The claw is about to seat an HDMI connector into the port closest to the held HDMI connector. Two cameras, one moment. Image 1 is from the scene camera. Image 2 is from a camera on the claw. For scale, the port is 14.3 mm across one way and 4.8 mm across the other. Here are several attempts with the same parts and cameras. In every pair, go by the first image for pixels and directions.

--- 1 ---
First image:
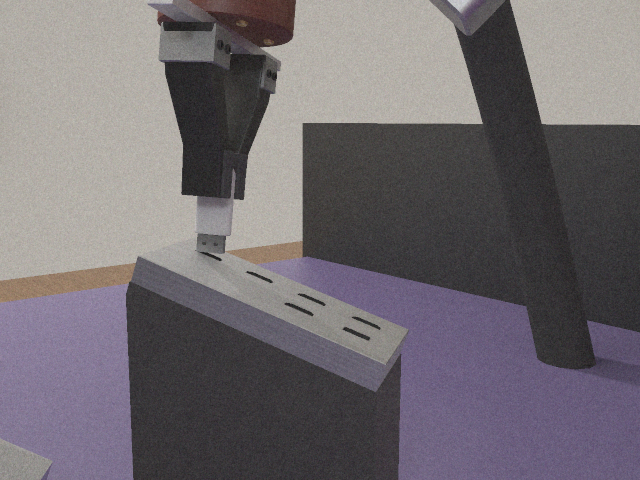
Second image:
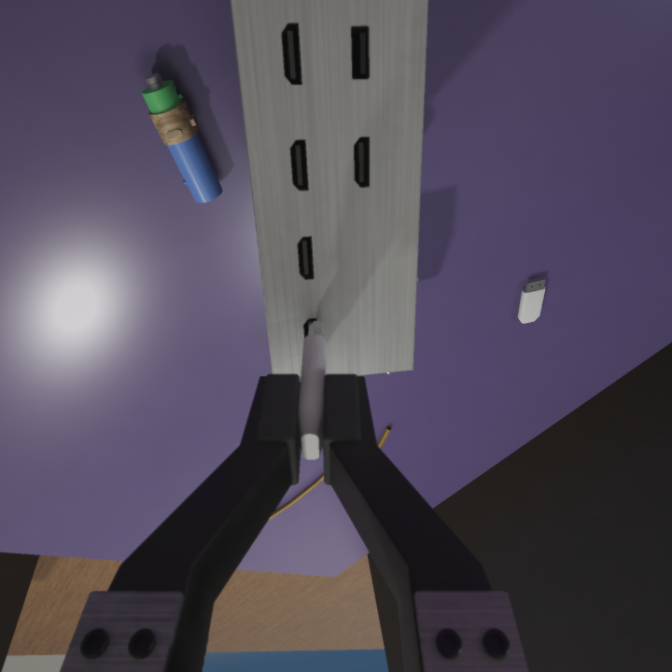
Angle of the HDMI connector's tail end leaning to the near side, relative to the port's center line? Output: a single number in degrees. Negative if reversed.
-14

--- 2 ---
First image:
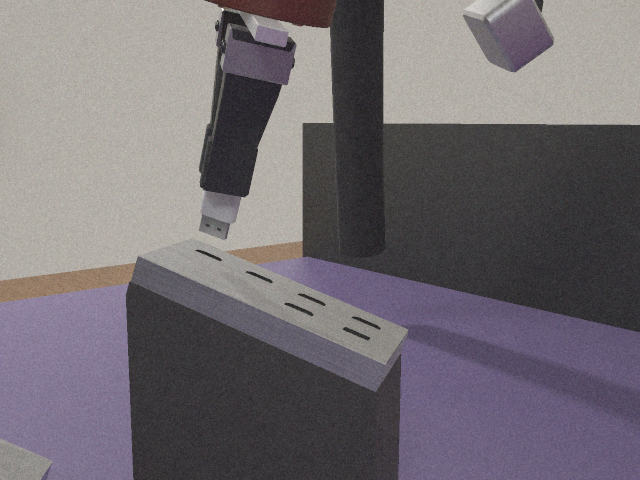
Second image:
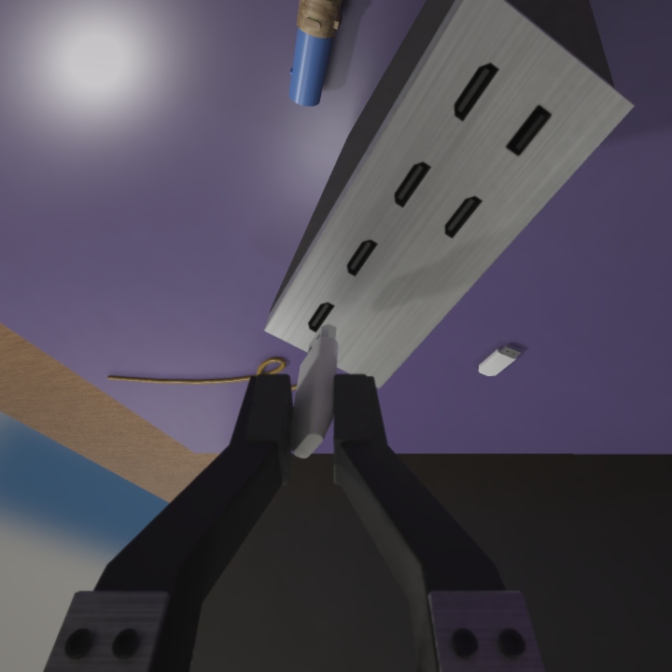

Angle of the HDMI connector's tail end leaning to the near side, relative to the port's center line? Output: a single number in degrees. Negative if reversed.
3

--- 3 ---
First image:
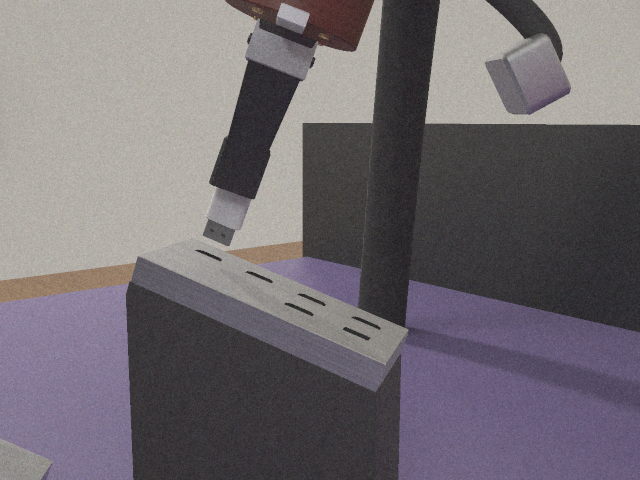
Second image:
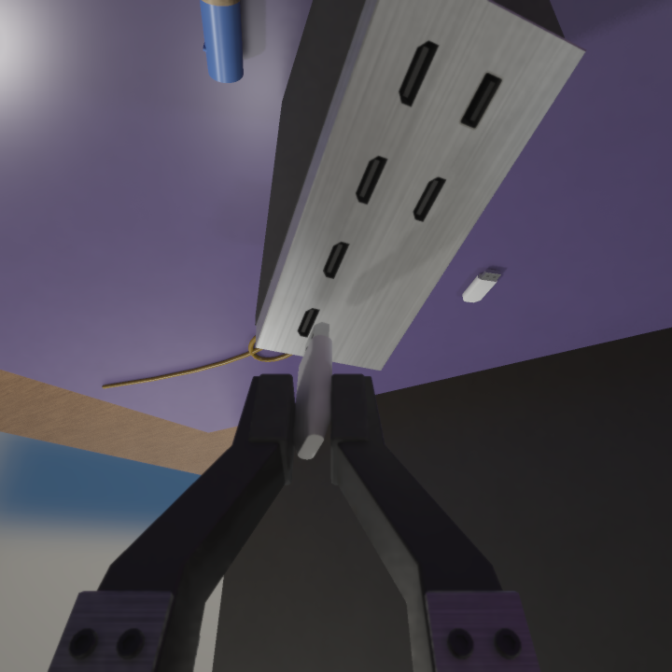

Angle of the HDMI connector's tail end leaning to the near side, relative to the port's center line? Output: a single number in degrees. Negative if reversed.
-6

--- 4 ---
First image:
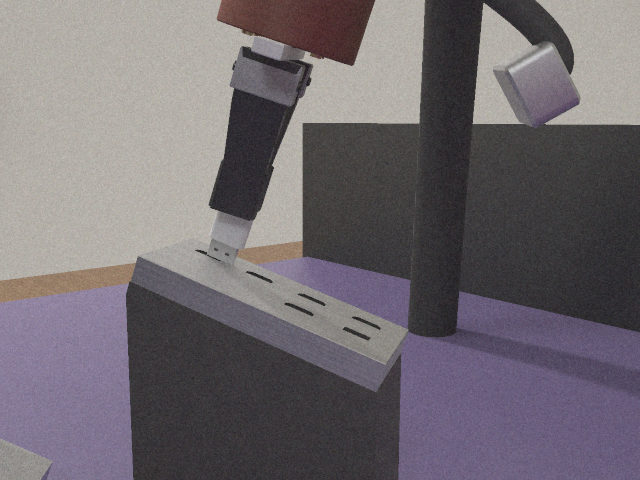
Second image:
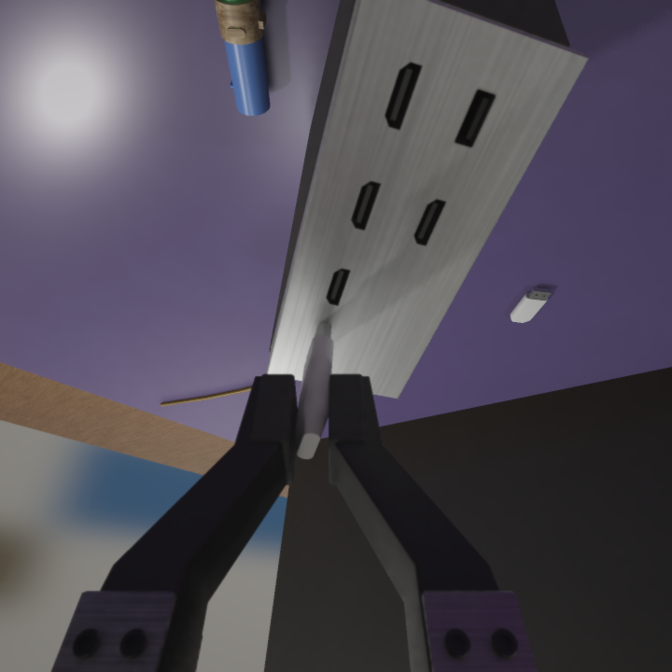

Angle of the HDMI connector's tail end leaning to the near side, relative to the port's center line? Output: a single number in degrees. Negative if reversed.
-2

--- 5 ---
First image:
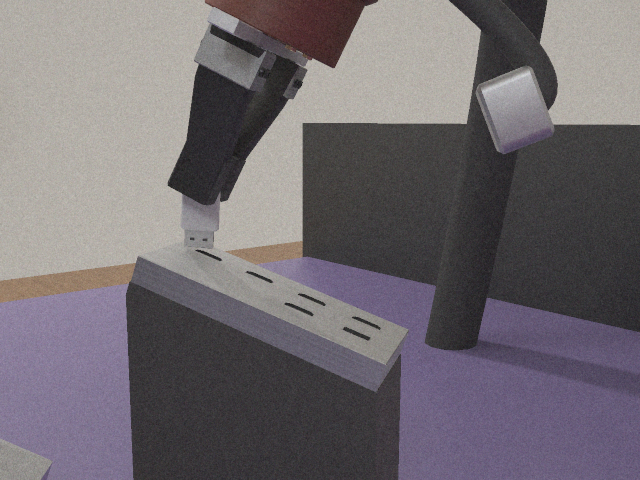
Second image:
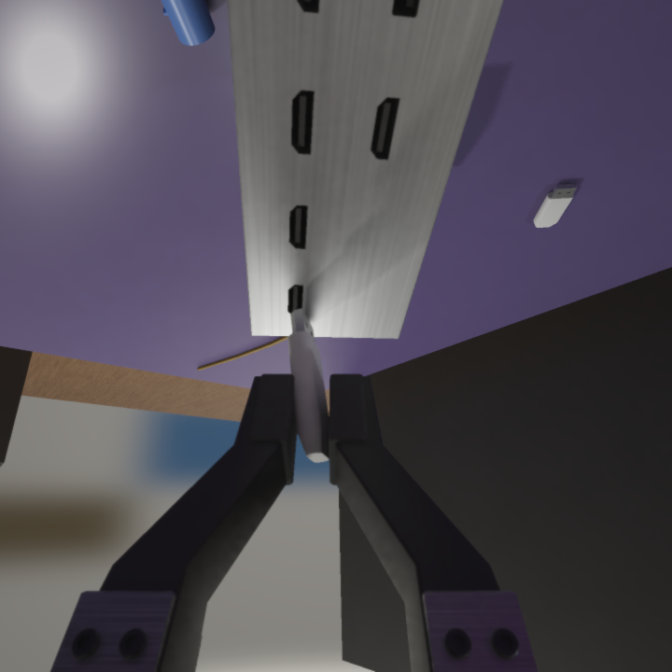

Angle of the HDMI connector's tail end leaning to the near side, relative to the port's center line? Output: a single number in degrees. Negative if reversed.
1
